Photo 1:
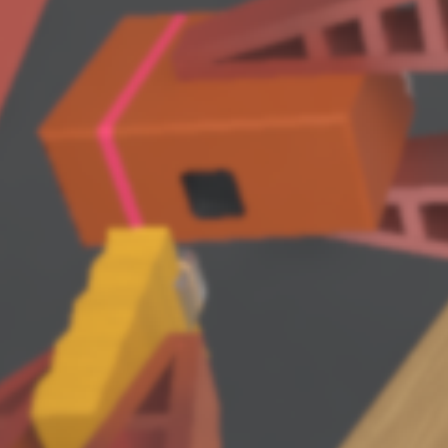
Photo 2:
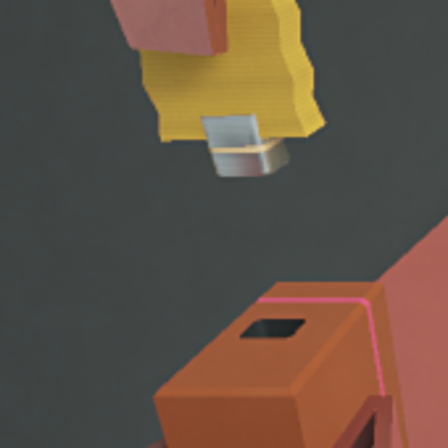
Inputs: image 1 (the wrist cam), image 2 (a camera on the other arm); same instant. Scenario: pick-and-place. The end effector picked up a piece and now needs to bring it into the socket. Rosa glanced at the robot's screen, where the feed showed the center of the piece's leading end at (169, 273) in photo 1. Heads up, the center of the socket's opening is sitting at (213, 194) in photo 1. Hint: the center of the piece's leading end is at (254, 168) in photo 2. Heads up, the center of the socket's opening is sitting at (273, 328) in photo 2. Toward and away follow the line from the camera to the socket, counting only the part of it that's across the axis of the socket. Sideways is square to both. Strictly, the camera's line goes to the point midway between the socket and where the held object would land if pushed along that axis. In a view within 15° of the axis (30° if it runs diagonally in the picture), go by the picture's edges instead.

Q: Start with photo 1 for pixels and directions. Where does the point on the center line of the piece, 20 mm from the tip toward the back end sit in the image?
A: (130, 374)
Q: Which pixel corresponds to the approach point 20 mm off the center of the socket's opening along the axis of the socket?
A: (173, 272)
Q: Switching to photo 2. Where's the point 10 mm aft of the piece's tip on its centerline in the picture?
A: (234, 94)
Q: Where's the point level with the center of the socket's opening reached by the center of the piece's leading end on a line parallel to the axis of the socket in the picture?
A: (288, 333)
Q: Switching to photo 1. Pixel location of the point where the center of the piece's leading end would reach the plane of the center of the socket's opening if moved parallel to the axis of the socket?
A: (219, 175)
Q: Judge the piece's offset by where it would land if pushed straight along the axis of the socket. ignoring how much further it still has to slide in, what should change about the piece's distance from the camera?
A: make it farther
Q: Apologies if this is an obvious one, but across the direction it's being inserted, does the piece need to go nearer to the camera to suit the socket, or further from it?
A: further
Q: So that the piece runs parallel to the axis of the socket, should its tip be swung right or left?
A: right
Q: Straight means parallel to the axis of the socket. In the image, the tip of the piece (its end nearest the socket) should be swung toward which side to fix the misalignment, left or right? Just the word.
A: right
